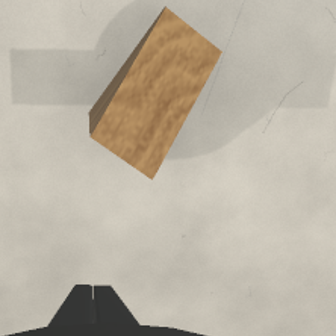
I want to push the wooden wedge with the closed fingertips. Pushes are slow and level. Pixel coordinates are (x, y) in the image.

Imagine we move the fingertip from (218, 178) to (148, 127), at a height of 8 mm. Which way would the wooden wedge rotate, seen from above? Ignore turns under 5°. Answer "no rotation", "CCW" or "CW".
CW
